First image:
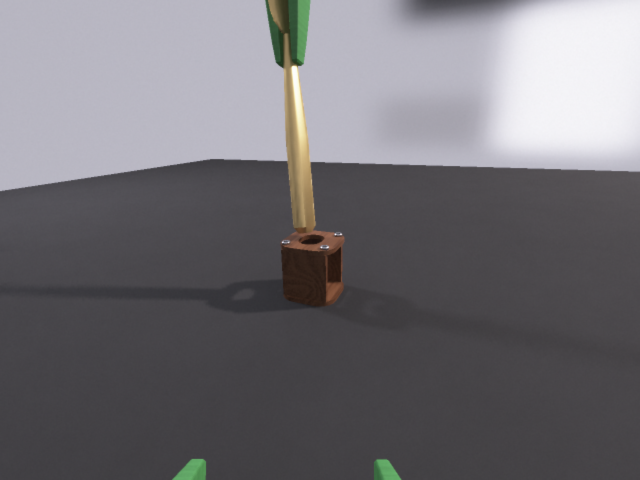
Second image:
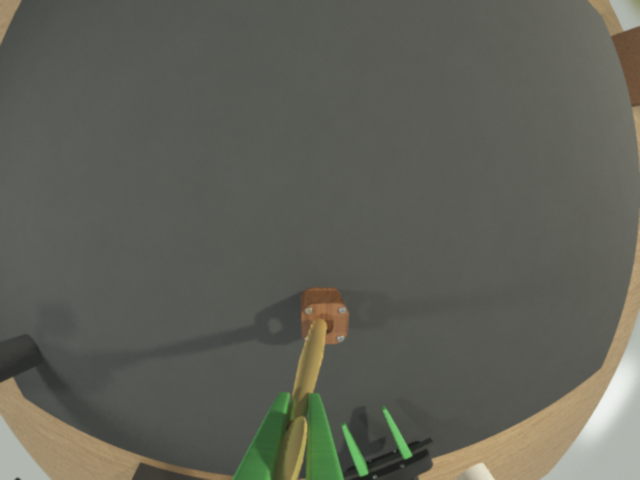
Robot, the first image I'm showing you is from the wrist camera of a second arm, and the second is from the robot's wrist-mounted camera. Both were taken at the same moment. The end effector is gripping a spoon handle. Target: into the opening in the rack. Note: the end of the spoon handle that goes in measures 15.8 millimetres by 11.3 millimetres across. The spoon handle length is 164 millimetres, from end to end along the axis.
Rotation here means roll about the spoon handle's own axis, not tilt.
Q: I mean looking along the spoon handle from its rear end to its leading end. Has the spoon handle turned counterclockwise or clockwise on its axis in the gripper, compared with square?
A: clockwise
